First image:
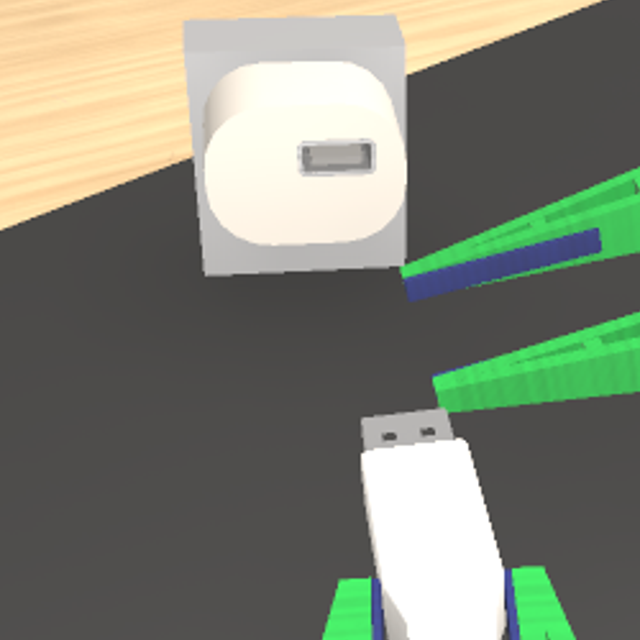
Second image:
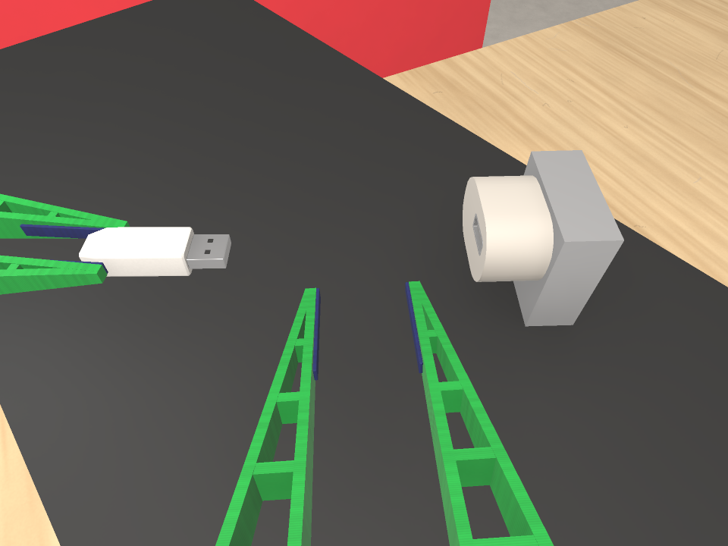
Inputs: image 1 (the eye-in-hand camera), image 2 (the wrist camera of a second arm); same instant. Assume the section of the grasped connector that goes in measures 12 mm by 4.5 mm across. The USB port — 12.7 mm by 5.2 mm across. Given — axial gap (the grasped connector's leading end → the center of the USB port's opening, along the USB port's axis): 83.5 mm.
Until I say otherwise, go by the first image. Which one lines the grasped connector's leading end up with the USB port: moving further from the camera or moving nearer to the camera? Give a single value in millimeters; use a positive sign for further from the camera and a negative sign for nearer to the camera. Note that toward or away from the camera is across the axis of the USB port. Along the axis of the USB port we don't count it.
-2.9

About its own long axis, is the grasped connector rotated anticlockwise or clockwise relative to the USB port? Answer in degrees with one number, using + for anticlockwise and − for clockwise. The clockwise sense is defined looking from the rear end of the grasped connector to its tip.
4

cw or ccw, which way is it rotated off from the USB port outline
ccw

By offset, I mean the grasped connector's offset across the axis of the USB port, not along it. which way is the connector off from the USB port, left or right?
right

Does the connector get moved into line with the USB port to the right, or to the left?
left

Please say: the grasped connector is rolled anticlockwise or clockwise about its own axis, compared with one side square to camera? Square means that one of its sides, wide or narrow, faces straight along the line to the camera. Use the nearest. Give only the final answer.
Clockwise

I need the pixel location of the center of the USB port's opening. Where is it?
(337,157)

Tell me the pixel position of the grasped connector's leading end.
(404,425)

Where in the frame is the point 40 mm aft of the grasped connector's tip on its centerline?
(445,608)

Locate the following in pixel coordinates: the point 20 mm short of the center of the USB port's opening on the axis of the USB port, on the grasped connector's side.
(346,206)

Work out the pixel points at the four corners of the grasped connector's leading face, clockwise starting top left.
(360,417), (445,406), (447,433), (363,444)

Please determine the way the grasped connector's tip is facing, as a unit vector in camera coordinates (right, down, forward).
[-0.14, -0.60, 0.78]

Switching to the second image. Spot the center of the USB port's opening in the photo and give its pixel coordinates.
(477,234)

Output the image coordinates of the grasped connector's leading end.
(227,251)

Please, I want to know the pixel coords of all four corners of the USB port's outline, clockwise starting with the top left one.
(476,215), (482,243), (479,253), (473,225)

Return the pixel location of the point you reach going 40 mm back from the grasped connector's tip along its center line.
(105,251)

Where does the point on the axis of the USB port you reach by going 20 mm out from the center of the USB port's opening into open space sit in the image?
(417,235)

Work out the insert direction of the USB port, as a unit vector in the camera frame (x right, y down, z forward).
[1.00, -0.03, 0.01]

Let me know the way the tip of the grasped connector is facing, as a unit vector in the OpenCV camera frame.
[1.00, -0.01, 0.03]

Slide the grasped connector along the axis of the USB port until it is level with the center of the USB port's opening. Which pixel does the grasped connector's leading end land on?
(477,244)

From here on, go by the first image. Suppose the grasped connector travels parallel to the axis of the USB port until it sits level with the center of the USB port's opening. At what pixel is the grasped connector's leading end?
(350,170)

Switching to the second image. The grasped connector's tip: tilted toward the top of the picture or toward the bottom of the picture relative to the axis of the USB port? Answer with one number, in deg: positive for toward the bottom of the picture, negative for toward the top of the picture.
1

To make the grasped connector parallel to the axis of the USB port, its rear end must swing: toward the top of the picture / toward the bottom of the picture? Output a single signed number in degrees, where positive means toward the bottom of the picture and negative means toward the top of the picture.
1

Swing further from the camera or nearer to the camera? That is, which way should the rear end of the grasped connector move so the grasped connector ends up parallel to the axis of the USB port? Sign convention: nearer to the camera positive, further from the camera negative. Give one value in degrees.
-1
